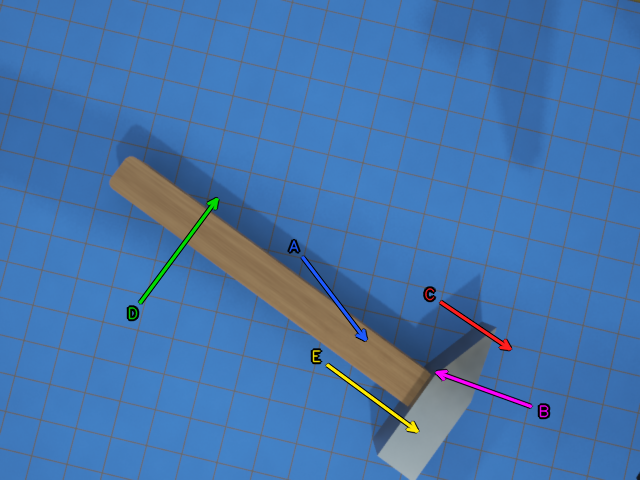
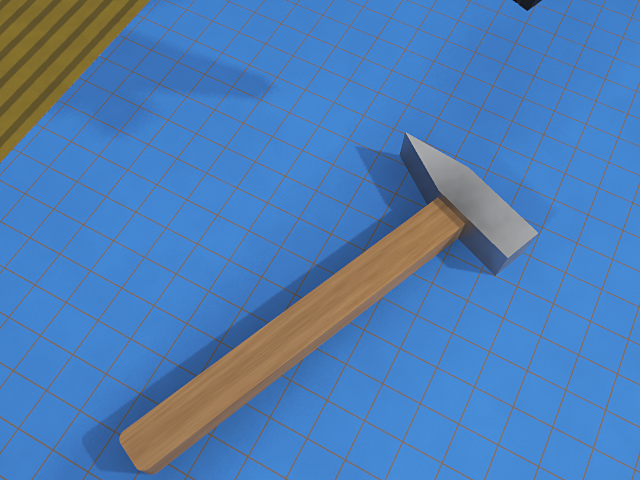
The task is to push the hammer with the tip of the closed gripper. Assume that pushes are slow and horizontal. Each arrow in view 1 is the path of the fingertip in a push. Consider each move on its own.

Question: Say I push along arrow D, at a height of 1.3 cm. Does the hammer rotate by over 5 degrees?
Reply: Yes.

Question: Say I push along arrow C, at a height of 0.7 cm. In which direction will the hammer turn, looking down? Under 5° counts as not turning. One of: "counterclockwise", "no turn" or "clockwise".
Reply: clockwise
